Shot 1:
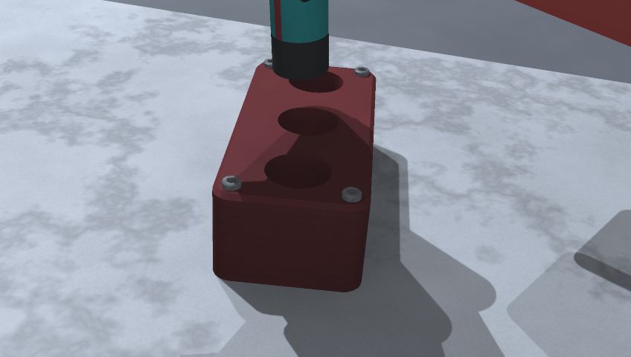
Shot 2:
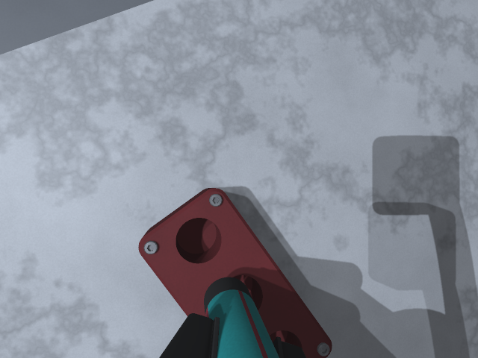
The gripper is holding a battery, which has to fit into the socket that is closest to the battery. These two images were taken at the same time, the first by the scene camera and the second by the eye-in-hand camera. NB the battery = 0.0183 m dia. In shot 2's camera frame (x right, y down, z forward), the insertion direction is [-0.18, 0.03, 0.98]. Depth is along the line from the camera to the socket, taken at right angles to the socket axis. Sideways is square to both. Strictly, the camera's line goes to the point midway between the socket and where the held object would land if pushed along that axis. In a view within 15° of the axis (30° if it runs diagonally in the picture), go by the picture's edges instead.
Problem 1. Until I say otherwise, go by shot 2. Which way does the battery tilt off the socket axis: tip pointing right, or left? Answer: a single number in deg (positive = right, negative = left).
3.3
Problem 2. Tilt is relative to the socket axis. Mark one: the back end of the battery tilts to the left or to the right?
left
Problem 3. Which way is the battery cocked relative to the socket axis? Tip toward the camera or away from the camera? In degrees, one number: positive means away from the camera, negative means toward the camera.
-3.6
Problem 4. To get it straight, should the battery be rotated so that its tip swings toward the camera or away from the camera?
Away from the camera
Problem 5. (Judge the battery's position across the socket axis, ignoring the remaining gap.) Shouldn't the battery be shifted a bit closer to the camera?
No
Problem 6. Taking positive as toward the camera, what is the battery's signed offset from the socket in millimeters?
+7.7 mm
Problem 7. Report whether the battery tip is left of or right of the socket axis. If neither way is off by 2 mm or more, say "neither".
Left
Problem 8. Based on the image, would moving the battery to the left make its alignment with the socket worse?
Yes
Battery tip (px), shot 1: (300, 68)
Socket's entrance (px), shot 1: (308, 121)
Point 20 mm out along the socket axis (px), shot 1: (311, 64)
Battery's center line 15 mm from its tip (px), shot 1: (299, 25)
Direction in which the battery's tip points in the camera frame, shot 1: [0.01, 0.83, 0.56]
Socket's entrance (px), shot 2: (241, 297)
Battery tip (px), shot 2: (227, 299)
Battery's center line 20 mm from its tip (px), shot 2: (233, 324)
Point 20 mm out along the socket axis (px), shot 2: (250, 315)
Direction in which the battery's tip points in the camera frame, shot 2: [-0.15, -0.06, 0.99]
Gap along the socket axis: 0.0145 m
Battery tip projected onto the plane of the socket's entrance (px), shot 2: (222, 288)
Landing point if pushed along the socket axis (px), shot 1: (298, 108)
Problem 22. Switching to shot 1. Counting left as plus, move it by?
-3.4 mm
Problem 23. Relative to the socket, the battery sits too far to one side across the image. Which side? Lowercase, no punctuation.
left
